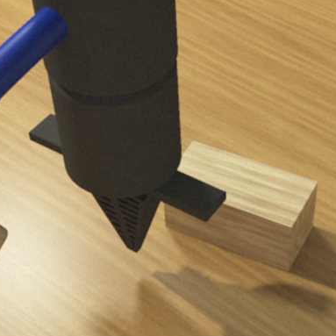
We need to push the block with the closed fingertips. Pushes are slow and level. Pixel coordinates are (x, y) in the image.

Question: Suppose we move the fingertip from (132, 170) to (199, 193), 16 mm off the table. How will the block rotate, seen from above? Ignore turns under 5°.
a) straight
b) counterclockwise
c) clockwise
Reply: a
